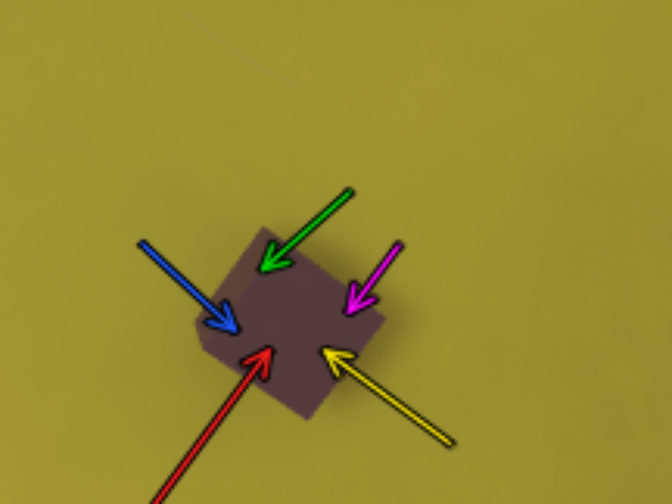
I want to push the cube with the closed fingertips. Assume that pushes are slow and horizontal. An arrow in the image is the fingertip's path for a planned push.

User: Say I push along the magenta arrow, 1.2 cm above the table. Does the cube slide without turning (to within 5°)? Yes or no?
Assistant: No
